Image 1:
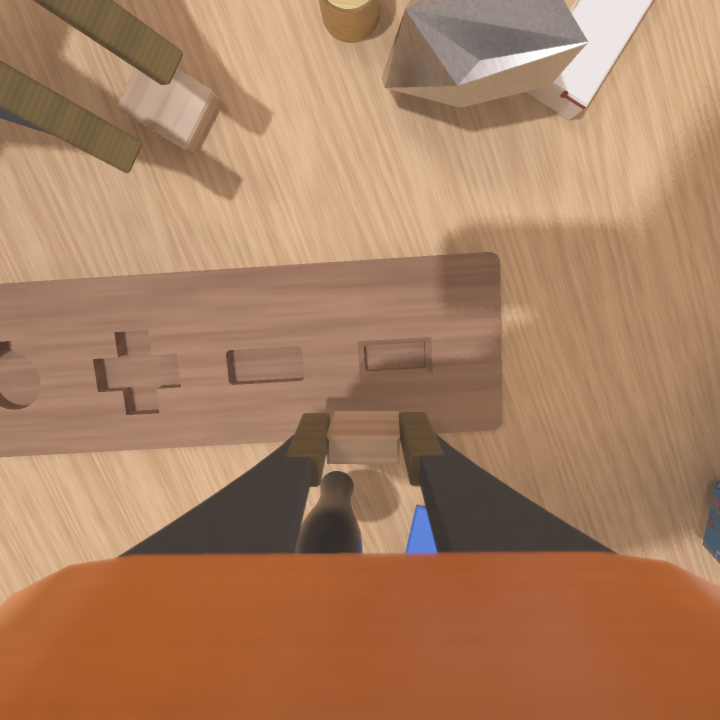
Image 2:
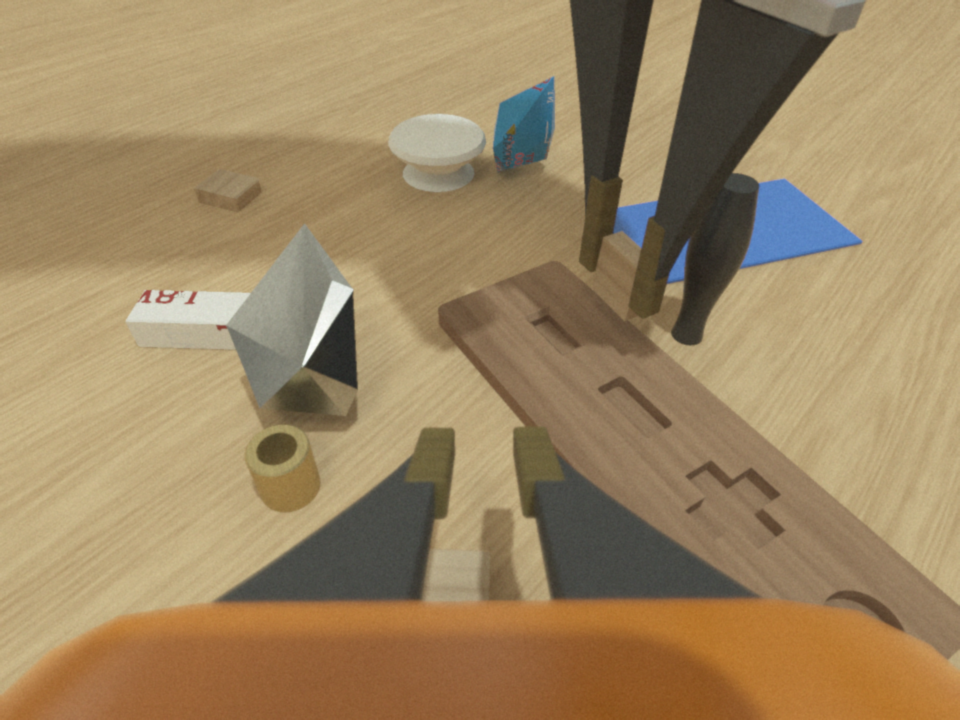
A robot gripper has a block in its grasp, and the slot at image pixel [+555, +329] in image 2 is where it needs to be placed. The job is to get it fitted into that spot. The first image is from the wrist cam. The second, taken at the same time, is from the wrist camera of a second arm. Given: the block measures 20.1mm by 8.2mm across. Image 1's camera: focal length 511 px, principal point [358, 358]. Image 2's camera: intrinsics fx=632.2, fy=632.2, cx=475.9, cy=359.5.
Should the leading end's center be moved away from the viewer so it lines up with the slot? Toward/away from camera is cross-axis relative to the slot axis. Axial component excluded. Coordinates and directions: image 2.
No
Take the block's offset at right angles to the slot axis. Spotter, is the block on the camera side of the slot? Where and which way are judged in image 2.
No
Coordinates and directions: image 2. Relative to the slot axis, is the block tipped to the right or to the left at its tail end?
Right
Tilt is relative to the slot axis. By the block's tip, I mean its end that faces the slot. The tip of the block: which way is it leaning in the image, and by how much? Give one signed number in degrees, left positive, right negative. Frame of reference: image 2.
2°
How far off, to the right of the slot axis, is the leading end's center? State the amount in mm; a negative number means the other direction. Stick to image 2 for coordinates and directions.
+20.3
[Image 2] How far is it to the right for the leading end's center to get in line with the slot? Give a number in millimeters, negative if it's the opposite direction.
-20.3
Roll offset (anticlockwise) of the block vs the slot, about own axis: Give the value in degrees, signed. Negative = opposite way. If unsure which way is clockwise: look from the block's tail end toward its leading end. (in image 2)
-3
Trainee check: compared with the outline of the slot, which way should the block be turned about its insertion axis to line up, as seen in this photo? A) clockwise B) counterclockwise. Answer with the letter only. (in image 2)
B
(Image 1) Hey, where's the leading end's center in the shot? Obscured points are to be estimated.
[366, 422]
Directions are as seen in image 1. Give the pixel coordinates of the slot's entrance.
[395, 358]
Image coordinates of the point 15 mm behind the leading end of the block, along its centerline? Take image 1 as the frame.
[364, 438]
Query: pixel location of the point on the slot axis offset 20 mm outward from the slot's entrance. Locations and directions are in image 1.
[398, 369]
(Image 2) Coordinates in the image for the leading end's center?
[616, 302]
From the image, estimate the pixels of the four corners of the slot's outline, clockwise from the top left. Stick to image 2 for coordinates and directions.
[530, 318], [549, 310], [582, 341], [563, 350]
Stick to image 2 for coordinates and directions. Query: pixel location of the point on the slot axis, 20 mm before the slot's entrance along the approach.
[561, 289]
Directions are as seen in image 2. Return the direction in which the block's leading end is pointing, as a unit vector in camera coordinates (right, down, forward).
[-0.04, 0.67, 0.74]
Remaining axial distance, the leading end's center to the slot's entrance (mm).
13.8 mm
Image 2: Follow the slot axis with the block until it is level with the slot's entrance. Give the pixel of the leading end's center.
[610, 329]
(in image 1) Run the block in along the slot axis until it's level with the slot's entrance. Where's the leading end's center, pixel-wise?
[366, 410]
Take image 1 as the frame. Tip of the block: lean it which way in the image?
Left
